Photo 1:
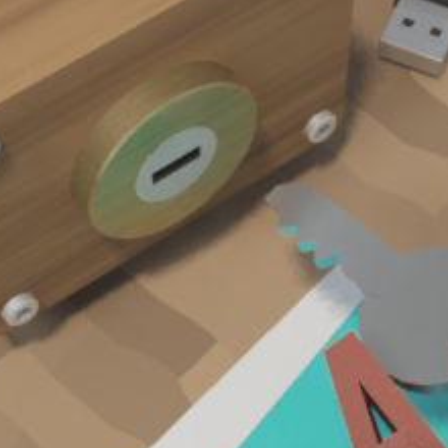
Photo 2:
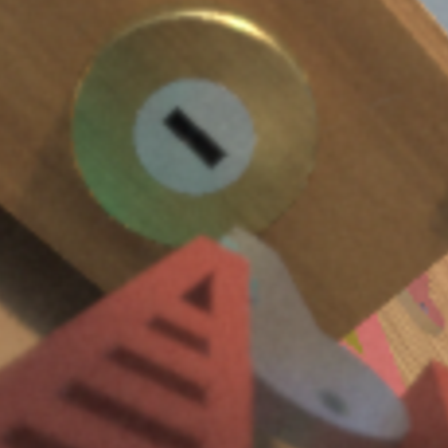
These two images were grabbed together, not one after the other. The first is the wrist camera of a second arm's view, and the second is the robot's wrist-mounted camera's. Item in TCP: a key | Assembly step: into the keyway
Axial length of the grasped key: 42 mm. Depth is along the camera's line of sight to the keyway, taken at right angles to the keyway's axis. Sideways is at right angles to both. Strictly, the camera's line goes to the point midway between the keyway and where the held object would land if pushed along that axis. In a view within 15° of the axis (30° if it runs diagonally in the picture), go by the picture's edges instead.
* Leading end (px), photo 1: (273, 196)
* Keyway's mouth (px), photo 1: (176, 165)
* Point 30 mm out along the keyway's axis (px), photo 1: (302, 310)
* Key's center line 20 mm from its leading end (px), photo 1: (371, 271)
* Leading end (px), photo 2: (236, 239)
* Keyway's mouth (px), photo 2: (194, 138)
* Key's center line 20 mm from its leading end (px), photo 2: (275, 321)
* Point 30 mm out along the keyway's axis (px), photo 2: (189, 254)
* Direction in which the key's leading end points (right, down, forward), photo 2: [-0.25, -0.49, 0.83]
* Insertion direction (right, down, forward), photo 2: [-0.06, -0.53, 0.84]
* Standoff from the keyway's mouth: 0.012 m
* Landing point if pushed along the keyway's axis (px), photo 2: (235, 197)
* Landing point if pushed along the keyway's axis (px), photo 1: (226, 143)

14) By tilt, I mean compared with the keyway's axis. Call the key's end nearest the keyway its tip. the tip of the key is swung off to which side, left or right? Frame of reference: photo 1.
left

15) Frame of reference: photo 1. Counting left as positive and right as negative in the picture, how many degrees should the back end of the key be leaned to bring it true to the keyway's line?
9°

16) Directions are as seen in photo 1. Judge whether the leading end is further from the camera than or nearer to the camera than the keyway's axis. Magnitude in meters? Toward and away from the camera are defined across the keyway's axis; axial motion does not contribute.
0.005 m further

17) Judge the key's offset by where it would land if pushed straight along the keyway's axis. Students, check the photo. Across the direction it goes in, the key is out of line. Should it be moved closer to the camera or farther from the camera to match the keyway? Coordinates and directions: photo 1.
Closer

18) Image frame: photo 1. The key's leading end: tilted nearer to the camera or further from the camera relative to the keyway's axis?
Further

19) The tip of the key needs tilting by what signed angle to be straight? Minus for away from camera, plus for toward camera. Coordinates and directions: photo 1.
+6°

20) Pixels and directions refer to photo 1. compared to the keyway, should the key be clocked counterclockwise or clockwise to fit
clockwise

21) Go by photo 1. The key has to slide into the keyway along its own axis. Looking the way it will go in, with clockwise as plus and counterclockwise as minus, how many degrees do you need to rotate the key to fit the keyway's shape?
+16°

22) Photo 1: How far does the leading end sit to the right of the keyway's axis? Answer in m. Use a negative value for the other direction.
0.008

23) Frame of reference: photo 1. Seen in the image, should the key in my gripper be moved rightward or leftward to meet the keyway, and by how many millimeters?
Leftward, 8 mm

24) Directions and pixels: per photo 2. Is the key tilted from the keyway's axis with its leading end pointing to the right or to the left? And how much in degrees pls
11 deg left

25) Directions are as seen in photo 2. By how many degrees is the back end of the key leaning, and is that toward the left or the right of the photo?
11°, toward the right.

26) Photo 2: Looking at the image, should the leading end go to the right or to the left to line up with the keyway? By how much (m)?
0.005 m left
